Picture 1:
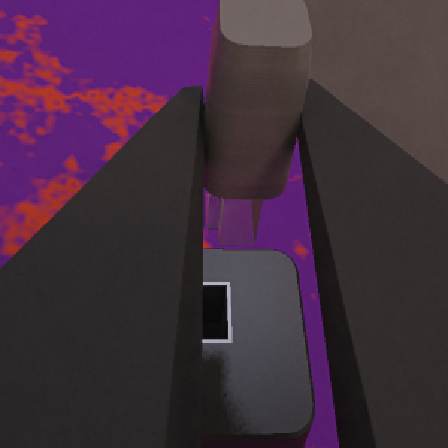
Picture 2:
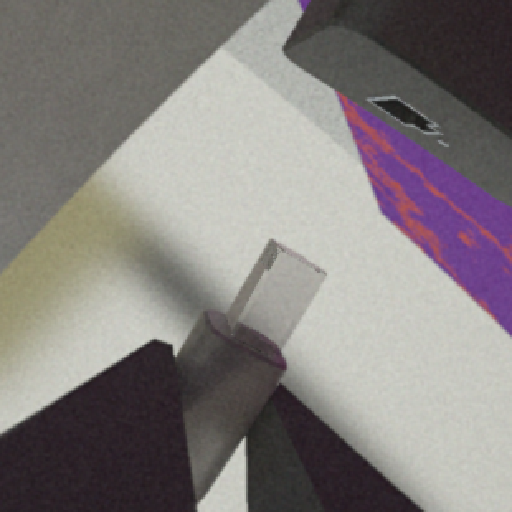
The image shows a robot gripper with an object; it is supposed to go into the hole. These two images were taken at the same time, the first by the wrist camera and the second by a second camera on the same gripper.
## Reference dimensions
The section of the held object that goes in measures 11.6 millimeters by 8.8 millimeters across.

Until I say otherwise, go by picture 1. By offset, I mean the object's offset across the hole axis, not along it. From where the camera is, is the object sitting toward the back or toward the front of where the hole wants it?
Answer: back

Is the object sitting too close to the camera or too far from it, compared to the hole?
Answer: Too far

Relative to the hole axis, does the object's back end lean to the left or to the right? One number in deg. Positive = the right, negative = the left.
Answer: 0
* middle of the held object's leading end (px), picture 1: [235, 219]
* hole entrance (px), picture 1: [210, 311]
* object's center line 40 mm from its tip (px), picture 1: [259, 55]
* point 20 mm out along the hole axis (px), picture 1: [218, 254]
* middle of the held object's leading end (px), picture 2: [295, 254]
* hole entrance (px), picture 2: [401, 112]
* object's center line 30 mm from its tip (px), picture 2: [199, 411]
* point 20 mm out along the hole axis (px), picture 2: [336, 224]
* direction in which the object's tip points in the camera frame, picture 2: [0.50, -0.86, -0.11]
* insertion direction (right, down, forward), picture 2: [0.50, -0.86, -0.11]
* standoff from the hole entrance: 27.3 mm
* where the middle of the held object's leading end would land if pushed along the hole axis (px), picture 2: [382, 103]
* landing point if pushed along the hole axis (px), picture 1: [223, 300]

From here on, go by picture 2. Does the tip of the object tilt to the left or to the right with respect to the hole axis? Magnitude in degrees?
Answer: 0°
